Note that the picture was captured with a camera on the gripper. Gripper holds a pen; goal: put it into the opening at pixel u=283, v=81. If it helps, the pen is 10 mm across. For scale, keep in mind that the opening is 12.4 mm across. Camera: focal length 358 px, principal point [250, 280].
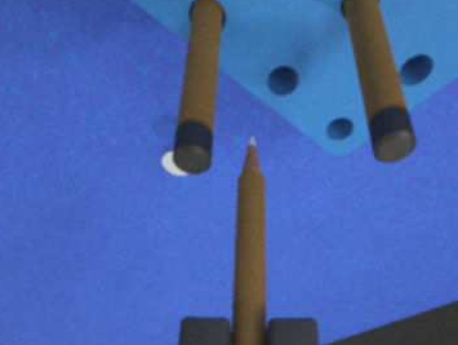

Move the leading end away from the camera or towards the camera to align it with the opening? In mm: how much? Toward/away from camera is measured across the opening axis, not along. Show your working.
Leading end at [252, 137], opening at [283, 81]
Gap along the axis ≈ 21.2 mm
Pushed straight in, it lands at [252, 100]
Its miss has a component of 17.1 px away from the camera
Scale that way ≈ 2.28 px/mm
Offset = 17.1 / 2.28 = 7.5 mm
Answer: towards, 7.5 mm
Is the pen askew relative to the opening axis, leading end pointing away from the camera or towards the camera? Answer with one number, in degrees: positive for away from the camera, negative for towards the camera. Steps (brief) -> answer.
If it were straight, the pen would be seen about 42° from end-on
It's seen about 40° from end-on
Its rear end leans 42 - 40 = 2° towards the camera, so its leading end points away from the camera
Answer: 2
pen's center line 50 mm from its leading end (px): [250, 245]
